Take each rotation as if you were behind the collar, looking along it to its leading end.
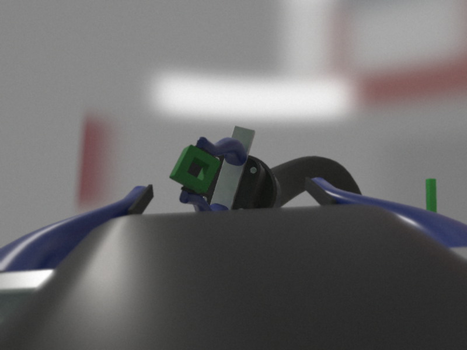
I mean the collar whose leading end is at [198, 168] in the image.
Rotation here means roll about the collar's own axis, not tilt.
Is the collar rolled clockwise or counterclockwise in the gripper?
counterclockwise
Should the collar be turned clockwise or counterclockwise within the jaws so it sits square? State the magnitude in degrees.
clockwise, 11.2 degrees
